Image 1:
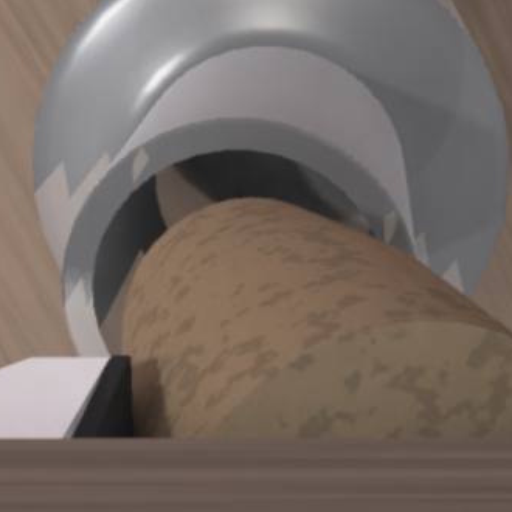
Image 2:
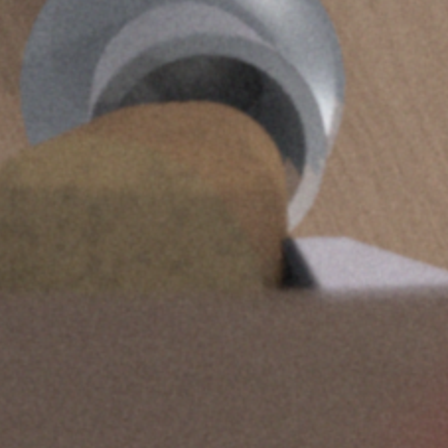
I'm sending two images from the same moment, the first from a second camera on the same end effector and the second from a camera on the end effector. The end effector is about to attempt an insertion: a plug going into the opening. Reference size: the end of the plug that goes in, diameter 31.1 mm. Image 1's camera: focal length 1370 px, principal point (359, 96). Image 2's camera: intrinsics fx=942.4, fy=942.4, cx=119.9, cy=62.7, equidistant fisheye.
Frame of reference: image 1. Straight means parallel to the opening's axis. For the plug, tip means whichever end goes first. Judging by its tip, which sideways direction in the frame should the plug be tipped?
Right
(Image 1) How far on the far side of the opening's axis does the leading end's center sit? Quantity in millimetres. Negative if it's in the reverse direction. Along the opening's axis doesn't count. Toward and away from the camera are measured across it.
-2
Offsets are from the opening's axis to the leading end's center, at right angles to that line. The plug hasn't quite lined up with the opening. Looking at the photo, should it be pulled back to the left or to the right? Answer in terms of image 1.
It should be pulled back to the left.
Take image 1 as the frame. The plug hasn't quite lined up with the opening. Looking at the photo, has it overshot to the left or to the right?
It has overshot to the right.
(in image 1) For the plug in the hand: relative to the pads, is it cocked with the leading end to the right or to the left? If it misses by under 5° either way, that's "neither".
Left
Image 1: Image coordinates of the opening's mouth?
(240, 293)
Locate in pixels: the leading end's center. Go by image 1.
(244, 314)
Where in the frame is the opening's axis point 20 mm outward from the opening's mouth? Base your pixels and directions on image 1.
(221, 366)
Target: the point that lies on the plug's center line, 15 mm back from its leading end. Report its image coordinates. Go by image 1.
(282, 373)
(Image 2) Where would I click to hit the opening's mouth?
(206, 154)
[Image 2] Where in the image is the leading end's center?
(203, 183)
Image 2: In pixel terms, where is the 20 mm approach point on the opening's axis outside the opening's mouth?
(220, 192)
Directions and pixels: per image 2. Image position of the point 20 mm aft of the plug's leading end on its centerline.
(167, 223)
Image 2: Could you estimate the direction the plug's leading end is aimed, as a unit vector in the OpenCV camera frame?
[0.30, -0.13, 0.94]
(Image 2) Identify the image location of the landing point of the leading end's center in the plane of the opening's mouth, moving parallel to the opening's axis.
(197, 164)
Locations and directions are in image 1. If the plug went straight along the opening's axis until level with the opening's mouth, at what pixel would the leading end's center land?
(252, 279)
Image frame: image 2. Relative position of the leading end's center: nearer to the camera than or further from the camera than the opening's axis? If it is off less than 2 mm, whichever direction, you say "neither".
neither
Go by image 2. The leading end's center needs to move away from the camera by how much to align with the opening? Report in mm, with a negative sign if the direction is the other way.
-1
